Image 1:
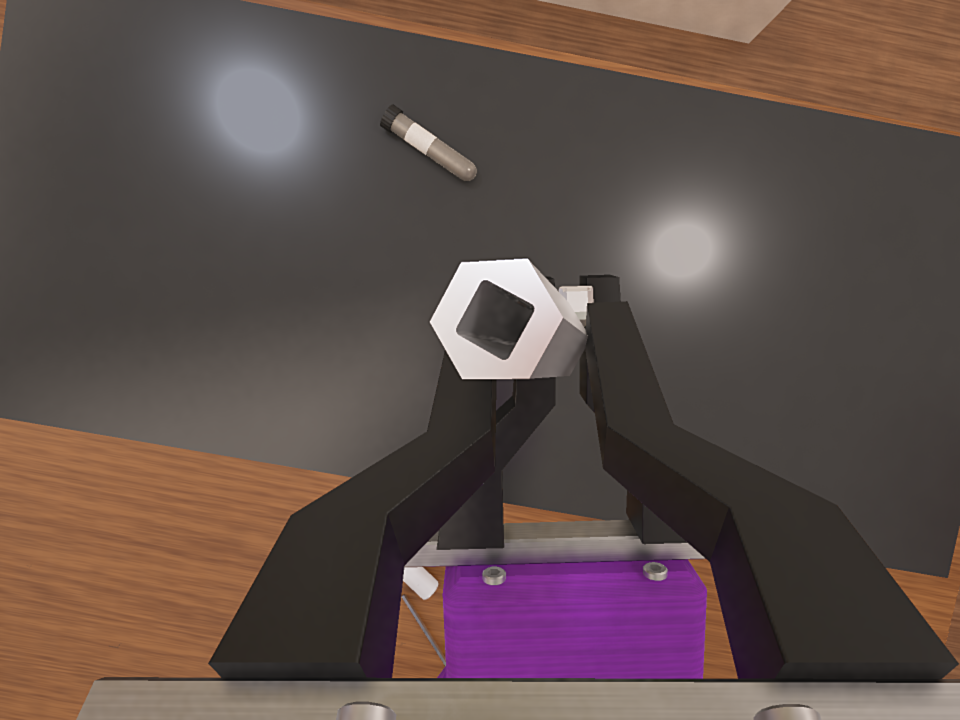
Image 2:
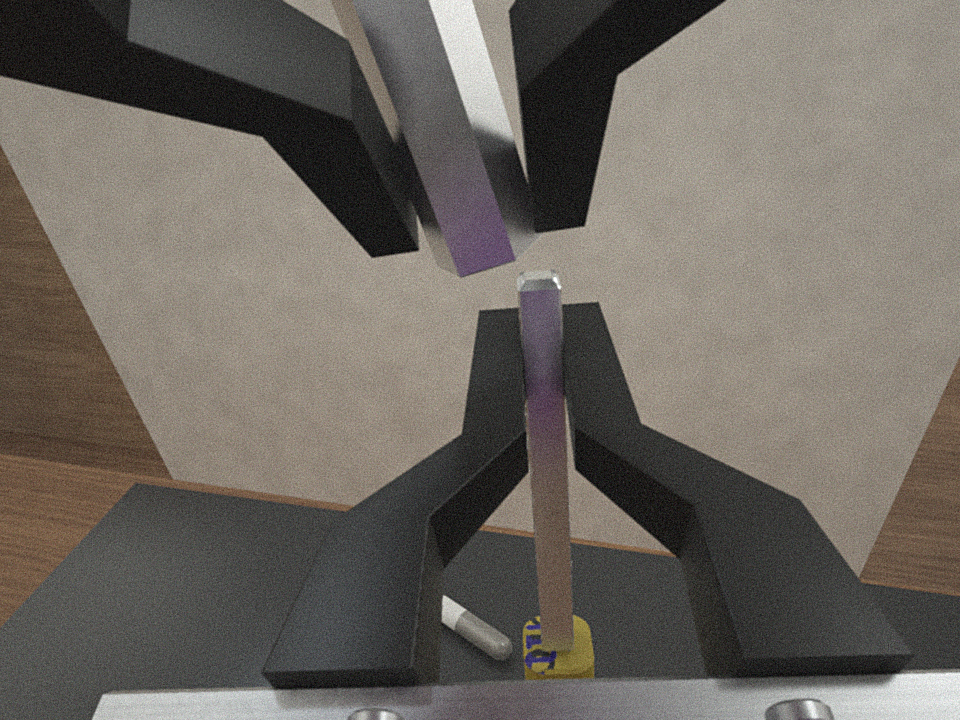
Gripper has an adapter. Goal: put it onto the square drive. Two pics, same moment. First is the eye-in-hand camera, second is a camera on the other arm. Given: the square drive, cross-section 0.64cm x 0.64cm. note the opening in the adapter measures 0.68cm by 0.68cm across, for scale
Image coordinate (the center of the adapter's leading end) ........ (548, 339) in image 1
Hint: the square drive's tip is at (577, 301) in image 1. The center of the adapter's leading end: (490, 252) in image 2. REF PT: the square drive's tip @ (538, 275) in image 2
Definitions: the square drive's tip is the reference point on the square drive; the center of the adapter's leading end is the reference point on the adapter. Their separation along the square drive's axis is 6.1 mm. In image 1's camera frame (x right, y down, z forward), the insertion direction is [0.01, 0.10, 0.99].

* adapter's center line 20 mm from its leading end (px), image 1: (529, 332)
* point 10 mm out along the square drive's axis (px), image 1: (586, 289)
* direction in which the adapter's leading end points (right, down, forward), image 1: [0.25, 0.02, 0.97]
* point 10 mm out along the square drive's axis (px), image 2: (534, 206)
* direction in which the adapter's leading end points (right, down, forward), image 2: [0.33, 0.82, 0.46]
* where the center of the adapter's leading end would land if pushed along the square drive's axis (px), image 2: (493, 296)
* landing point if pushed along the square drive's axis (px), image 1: (545, 344)
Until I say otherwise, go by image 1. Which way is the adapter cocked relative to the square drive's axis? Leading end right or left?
right
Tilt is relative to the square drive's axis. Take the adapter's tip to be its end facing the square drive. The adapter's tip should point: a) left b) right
a
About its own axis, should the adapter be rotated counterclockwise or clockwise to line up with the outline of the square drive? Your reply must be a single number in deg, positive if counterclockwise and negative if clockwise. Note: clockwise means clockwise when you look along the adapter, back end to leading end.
32
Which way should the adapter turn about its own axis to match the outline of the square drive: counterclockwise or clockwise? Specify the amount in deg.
32° counterclockwise
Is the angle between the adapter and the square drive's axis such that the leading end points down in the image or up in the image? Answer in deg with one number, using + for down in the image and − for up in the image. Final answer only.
-5
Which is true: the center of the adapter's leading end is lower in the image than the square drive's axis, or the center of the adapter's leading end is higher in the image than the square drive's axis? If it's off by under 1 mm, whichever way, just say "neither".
lower
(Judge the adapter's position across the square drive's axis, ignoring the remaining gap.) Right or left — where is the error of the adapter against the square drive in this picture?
Left
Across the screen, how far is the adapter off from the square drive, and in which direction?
6 mm to the left
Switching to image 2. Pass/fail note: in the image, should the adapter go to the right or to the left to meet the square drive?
To the right
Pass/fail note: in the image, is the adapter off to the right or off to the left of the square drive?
Off to the left
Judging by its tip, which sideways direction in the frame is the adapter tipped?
Right
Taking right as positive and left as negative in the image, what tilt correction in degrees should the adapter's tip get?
-14°
